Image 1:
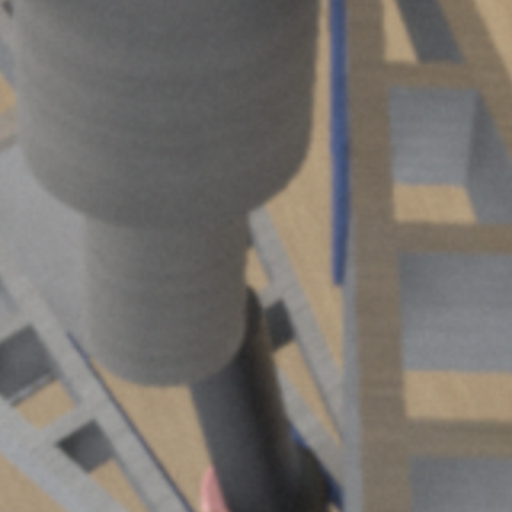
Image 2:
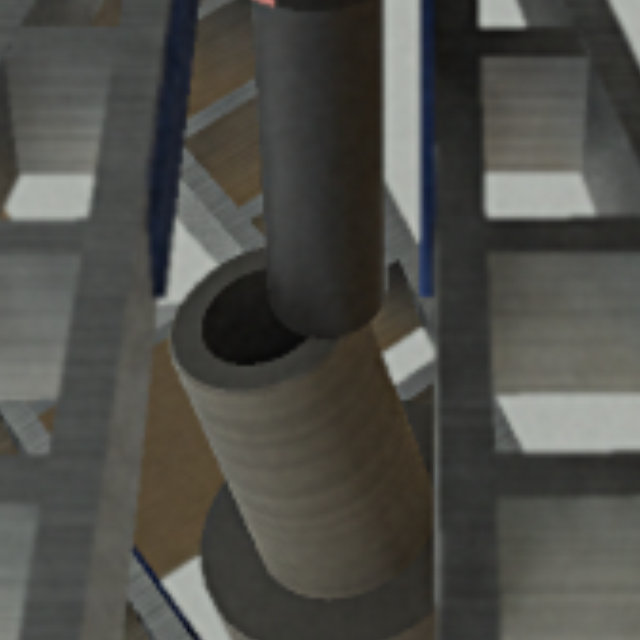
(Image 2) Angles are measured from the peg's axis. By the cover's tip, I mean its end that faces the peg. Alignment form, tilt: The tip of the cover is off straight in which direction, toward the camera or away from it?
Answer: The tip is off straight by 6.6° away from the camera.
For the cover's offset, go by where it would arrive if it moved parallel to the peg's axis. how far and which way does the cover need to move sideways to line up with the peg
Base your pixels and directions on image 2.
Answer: 4 mm right
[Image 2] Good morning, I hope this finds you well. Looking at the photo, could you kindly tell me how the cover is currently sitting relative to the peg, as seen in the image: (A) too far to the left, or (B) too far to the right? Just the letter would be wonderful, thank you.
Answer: A
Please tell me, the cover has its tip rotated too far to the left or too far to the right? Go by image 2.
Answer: Too far to the left.
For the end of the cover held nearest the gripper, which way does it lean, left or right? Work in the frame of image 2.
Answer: right
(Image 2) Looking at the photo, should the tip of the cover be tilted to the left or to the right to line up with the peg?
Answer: To the right.
